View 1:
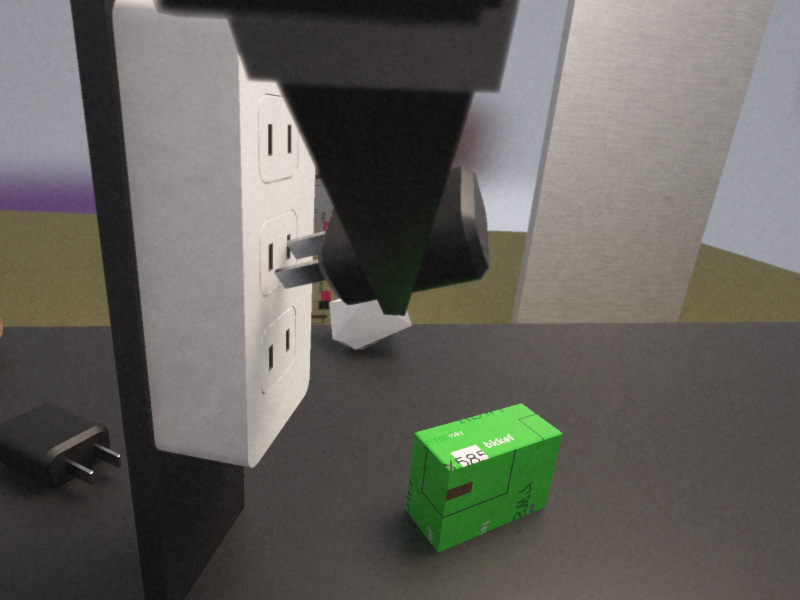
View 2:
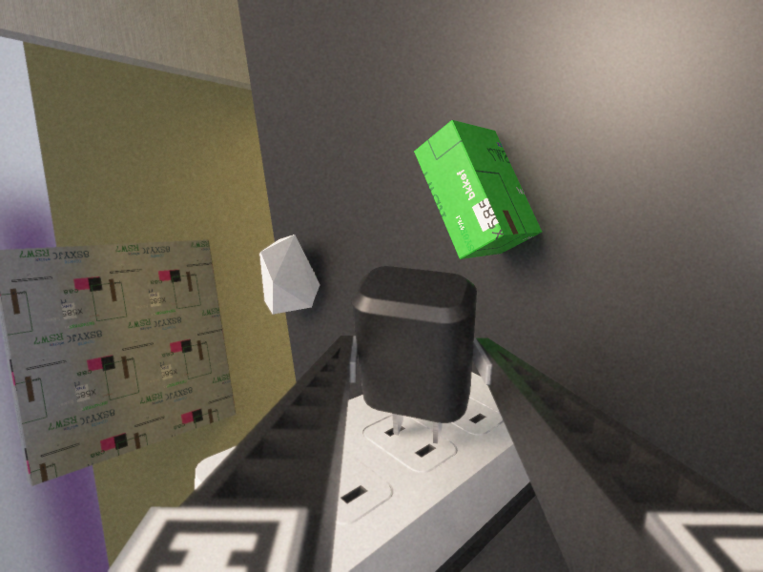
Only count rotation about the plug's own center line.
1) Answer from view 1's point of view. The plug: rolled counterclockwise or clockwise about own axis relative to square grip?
Clockwise
